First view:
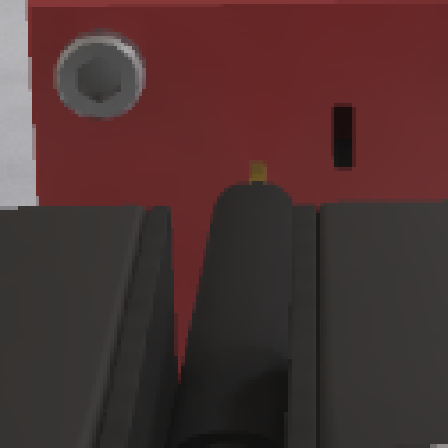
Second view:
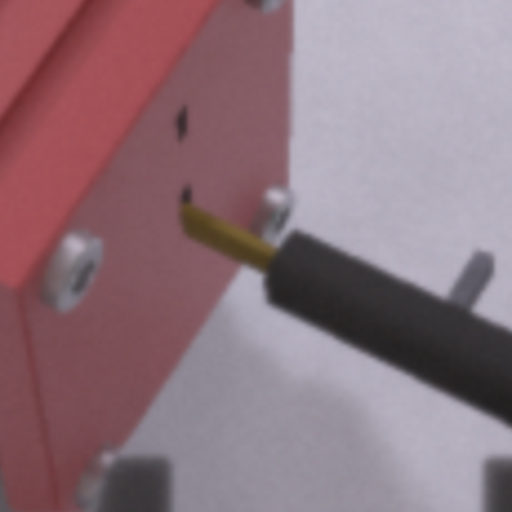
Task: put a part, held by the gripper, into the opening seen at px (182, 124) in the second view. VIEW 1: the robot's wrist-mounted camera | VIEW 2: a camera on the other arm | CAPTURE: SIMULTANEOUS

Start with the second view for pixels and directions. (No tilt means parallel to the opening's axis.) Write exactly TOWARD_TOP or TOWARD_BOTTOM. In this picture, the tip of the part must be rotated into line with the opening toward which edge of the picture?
TOWARD_TOP
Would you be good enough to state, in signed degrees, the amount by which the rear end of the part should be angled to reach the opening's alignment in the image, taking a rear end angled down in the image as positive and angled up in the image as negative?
+2°
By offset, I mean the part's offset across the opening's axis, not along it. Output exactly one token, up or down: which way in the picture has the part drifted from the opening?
down
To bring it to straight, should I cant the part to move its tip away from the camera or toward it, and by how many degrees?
Tip toward the camera, 4°
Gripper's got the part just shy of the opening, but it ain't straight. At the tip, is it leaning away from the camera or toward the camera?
Away
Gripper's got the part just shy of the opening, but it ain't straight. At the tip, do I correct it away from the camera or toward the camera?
Toward
